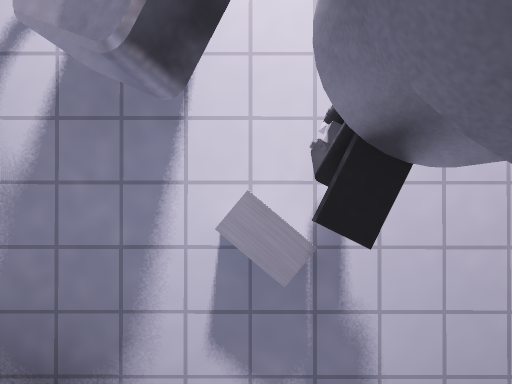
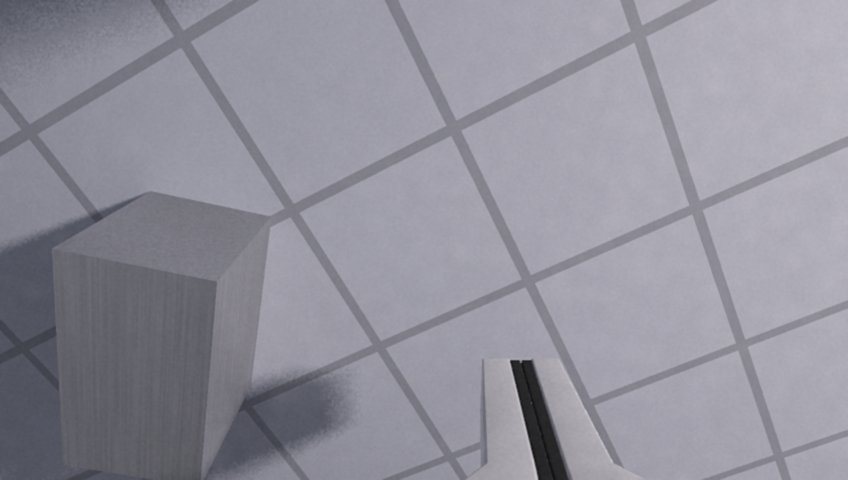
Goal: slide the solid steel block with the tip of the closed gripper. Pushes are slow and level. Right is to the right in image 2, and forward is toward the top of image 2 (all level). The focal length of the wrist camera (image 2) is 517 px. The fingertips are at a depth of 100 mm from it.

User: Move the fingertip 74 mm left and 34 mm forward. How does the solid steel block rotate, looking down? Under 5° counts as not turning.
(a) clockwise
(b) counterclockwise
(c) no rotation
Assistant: b

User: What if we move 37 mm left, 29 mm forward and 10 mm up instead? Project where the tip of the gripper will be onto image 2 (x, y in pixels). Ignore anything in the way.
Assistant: [301, 280]

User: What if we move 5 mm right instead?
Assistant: [543, 391]

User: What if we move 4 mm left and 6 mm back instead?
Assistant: [493, 415]

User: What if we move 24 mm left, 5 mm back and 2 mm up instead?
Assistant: [394, 419]
